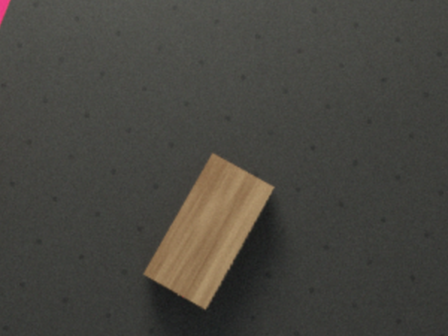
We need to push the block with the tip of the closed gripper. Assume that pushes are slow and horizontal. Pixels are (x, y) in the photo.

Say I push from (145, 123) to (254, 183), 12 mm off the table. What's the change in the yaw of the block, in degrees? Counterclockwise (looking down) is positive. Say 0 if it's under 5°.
-38
